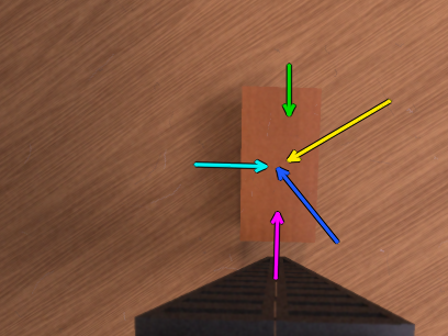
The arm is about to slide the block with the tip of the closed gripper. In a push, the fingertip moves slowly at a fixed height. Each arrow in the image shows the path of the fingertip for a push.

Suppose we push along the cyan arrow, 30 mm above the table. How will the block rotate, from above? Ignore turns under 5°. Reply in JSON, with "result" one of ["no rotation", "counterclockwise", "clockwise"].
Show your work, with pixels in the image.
The push goes from (195, 164) to (265, 166).
In the image, it goes mostly right.
The center of mass is at (279, 167).
The push's line passes through the center of mass.
Pushing right, through the center of mass, slides it with almost no turn.
Answer: {"result": "no rotation"}
